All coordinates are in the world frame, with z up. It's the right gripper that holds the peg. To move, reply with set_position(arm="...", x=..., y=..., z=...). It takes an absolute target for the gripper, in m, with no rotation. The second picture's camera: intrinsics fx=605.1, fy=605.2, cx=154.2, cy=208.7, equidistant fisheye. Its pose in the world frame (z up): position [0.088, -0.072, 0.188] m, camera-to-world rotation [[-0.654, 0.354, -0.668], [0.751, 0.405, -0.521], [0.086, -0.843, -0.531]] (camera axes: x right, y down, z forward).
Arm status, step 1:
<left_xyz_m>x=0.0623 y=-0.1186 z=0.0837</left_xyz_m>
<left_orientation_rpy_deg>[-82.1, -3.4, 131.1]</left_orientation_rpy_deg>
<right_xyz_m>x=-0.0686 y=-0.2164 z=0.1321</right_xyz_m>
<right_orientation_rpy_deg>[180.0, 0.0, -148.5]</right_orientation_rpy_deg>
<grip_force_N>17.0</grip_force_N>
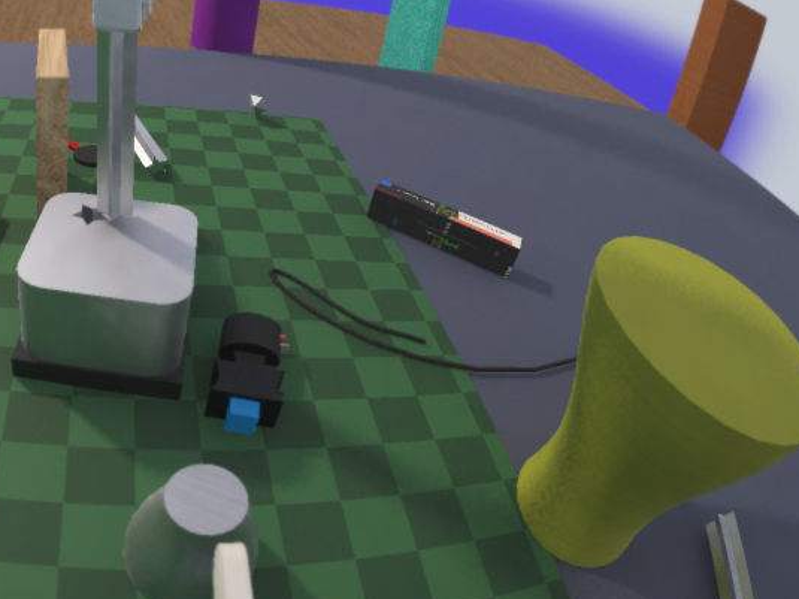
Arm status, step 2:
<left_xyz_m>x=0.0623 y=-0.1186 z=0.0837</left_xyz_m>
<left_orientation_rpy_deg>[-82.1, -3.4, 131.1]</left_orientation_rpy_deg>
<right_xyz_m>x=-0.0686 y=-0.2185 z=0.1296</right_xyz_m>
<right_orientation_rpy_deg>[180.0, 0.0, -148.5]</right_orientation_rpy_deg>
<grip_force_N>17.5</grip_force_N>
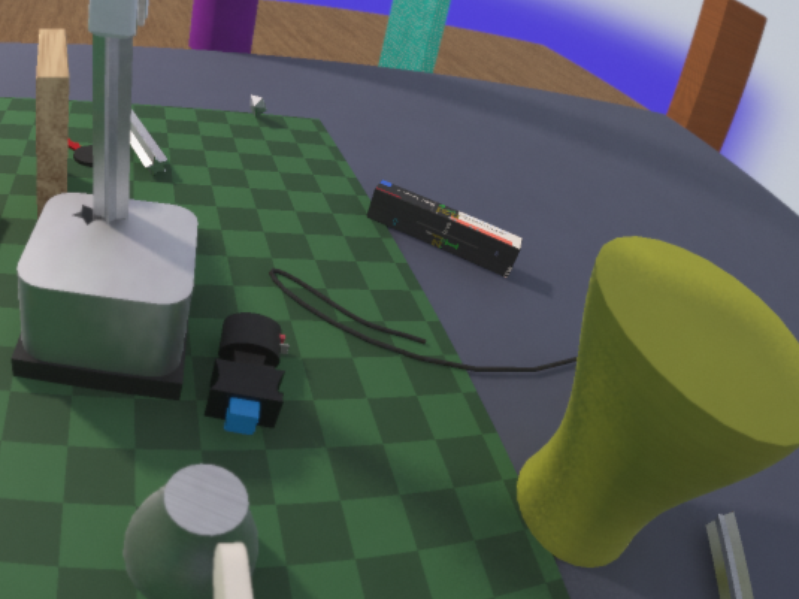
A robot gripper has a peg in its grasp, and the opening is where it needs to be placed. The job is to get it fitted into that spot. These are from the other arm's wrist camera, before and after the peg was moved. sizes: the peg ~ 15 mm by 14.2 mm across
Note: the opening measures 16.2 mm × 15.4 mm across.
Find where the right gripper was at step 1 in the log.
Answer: x=-0.0686 y=-0.2164 z=0.1321
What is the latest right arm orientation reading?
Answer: [180.0, 0.0, -148.5]
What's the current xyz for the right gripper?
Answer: x=-0.0686 y=-0.2185 z=0.1296
